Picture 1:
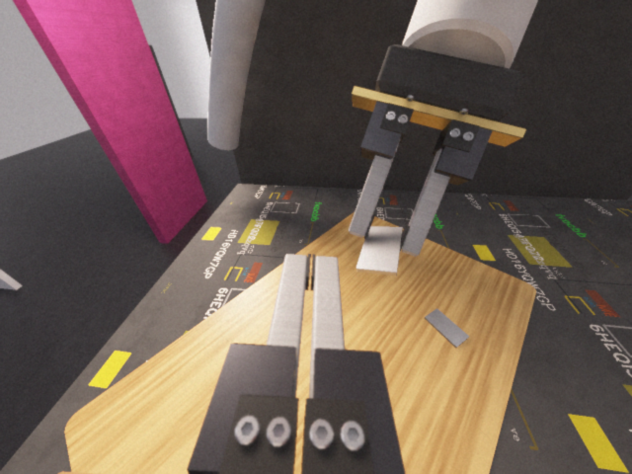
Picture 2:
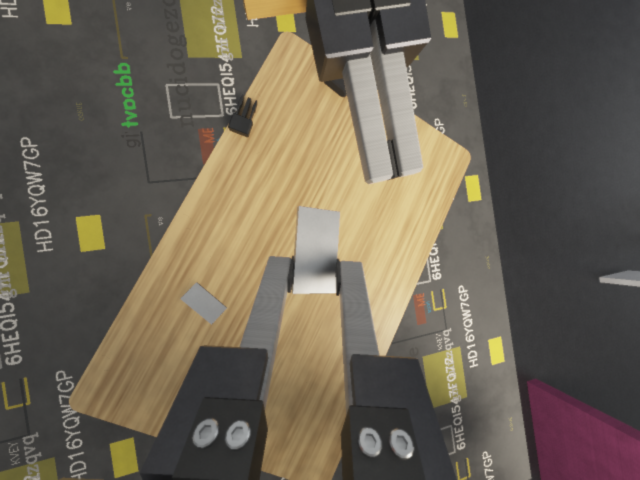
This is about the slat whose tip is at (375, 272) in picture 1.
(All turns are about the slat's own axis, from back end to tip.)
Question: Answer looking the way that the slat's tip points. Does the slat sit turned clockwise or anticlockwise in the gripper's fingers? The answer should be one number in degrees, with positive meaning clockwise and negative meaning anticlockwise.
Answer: +23
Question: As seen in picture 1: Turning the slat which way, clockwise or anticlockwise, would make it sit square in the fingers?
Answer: clockwise
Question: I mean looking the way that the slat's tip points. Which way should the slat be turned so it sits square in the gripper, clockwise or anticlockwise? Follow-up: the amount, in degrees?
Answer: 23 deg anticlockwise
